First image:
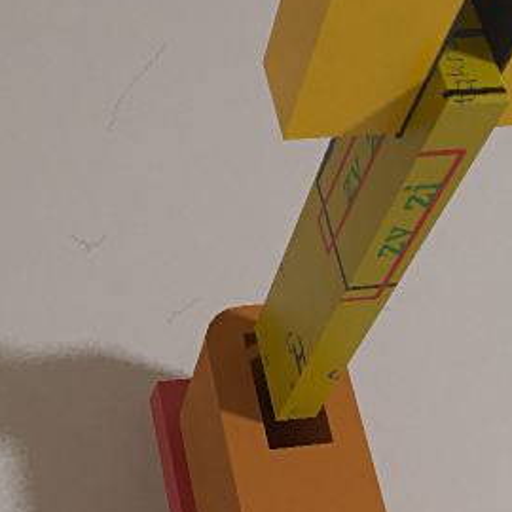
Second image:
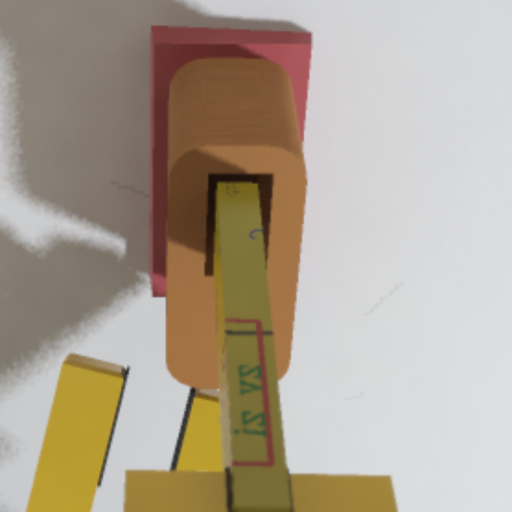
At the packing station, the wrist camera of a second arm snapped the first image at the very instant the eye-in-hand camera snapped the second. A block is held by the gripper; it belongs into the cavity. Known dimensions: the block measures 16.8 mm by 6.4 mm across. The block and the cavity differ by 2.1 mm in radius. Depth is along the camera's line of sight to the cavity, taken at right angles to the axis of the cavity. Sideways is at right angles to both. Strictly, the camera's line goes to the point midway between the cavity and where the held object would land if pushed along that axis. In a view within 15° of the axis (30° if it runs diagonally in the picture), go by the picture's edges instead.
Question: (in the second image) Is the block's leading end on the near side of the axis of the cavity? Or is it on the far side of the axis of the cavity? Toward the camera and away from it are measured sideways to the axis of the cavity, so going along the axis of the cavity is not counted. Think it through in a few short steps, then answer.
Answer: The second image: tip at [234, 224], cavity at [238, 226]
The first image: tip at [283, 372], cavity at [287, 386]
Let g be the gap along the axis, d the offset away from the second image's camera, and s the offset to the right in the second image
s ≈ -0.5 mm
In the second image it looks -0.4 mm out along the axis: 0.57 g + 0.82 d = -0.4
In the first image it looks 1.8 mm out along the axis: 0.51 g - 0.63 d + 0.58 s = 1.8
Solving: g = 1.9 mm, d = -1.8 mm
Final answer: Near side

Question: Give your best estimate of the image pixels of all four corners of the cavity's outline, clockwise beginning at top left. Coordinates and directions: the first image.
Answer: [242, 333], [304, 327], [333, 442], [269, 449]

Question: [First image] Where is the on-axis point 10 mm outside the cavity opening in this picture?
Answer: [303, 356]

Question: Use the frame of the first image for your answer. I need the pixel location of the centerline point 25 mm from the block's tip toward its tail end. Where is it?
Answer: [327, 286]

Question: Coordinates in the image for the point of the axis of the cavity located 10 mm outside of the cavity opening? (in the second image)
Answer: [240, 262]

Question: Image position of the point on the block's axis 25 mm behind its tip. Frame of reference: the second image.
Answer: [241, 320]

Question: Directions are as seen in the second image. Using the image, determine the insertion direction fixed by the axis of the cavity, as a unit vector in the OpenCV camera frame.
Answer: [0.05, -0.58, 0.82]

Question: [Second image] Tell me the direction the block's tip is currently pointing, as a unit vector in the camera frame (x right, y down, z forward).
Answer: [0.05, -0.58, 0.82]

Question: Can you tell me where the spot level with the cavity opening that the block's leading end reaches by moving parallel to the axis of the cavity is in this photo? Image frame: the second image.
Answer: [234, 217]

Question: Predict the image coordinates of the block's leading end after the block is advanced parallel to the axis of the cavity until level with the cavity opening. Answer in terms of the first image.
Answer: [281, 377]

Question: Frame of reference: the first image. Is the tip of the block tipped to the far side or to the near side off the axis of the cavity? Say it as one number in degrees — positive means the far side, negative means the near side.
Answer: 0
